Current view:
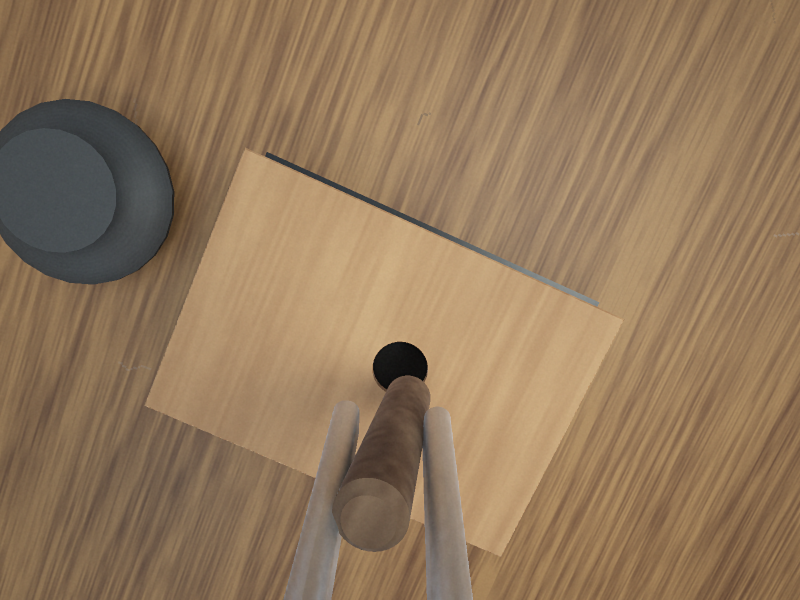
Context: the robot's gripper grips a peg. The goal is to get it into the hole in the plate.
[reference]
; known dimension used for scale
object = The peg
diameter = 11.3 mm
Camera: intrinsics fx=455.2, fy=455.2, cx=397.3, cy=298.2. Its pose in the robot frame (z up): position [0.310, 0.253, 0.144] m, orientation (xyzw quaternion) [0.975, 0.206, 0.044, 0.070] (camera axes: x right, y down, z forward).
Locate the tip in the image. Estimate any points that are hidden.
(409, 395)
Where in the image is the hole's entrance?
(400, 368)
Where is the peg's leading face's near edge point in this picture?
(408, 380)
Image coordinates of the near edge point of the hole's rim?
(399, 341)
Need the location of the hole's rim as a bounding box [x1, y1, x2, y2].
[372, 341, 428, 395]
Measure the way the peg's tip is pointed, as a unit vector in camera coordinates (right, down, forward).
[0.13, -0.12, 0.98]
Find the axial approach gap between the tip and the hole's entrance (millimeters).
4.3 mm
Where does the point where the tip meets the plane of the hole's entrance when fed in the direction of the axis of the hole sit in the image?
(408, 389)
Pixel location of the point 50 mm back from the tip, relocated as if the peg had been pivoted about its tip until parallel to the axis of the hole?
(413, 508)
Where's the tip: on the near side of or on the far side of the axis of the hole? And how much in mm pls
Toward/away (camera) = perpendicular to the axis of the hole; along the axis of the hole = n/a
Far side, 5.7 mm
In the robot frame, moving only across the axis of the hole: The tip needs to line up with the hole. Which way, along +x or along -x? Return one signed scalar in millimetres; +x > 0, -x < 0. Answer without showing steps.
-4.4
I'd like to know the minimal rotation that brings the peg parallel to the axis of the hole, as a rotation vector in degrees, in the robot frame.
[-3, 6, 0]
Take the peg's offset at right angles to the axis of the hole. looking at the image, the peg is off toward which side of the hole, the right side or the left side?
the right side
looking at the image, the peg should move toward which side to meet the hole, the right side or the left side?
the left side
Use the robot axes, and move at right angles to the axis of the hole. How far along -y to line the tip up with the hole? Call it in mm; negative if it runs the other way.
-4.2
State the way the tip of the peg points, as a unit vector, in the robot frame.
[0.18, 0.04, -0.98]
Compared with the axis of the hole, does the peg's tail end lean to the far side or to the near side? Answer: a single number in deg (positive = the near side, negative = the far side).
0
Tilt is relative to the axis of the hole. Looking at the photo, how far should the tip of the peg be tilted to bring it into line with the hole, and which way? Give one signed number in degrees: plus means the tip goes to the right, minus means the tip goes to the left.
-7°
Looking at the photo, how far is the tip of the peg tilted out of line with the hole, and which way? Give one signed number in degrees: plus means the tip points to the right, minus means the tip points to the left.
7°
